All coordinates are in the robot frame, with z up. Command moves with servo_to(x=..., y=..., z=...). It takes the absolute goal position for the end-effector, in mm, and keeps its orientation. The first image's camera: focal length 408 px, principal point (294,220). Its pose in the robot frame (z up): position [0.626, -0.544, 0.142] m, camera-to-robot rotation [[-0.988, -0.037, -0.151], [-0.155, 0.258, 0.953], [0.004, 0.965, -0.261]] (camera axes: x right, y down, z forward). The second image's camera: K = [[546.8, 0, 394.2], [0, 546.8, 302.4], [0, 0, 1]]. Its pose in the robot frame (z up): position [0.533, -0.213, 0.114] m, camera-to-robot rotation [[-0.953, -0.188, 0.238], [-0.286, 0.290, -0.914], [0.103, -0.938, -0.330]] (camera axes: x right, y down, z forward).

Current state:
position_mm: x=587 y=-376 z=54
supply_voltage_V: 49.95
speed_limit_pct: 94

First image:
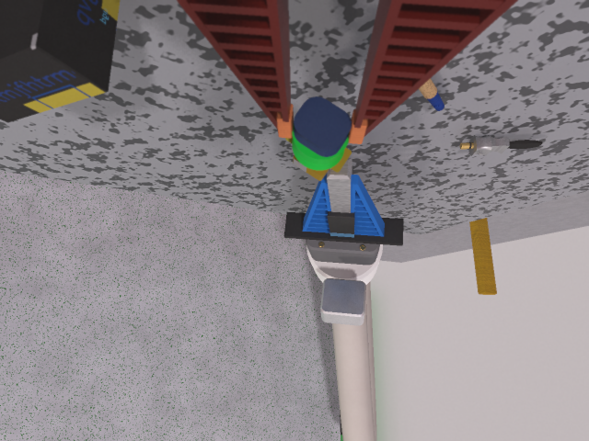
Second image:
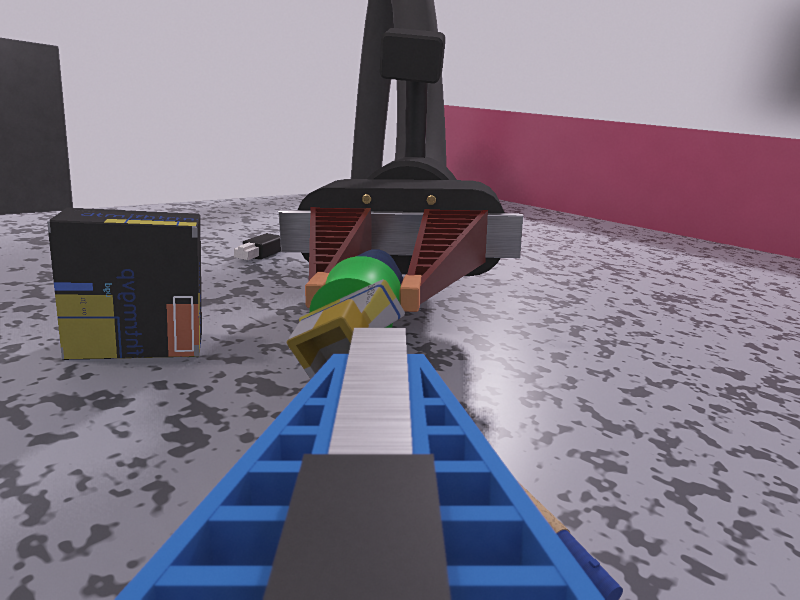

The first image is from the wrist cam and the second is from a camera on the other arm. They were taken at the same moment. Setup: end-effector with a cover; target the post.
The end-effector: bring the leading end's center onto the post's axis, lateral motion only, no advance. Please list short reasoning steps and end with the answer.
Now at x=587 y=-376 z=54
Move by x=-12 y=-4 z=5
x: 587 - 12 = 575
y: -376 - 4 = -380
z: 54 + 5 = 59
=> servo_to(x=575, y=-380, z=59)
